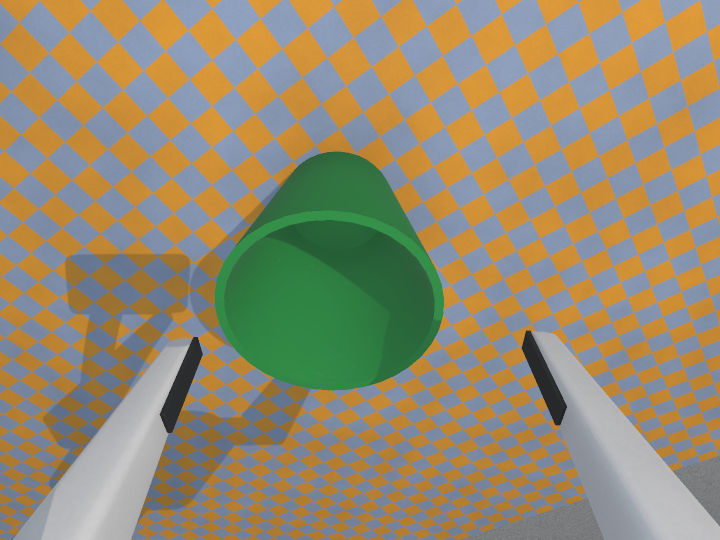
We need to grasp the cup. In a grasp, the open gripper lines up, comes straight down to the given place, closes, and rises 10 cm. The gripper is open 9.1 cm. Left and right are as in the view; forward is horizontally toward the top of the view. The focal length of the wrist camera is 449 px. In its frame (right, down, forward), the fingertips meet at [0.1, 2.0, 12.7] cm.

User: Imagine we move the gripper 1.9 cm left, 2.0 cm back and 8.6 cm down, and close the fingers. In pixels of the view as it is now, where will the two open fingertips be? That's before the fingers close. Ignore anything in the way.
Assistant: [221, 248] and [417, 245]

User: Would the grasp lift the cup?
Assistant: No
